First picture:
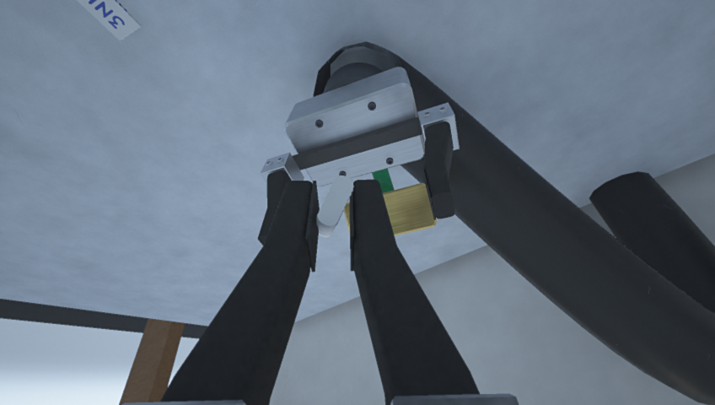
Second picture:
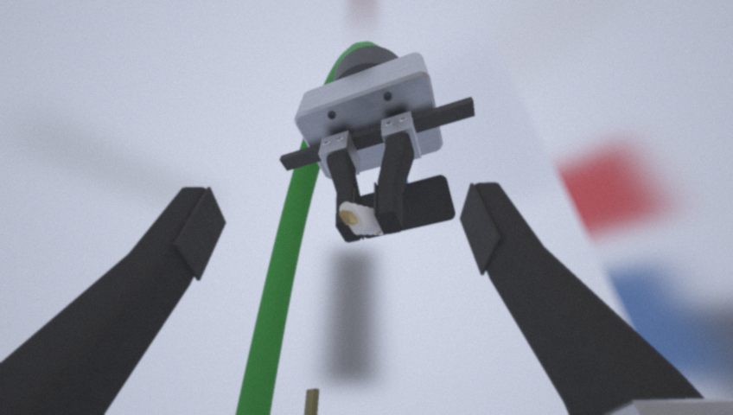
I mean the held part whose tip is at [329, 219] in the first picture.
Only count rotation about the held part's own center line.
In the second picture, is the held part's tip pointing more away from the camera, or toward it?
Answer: Toward
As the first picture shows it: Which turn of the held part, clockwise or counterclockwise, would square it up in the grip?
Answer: Counterclockwise
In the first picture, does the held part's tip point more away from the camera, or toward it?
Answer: Away
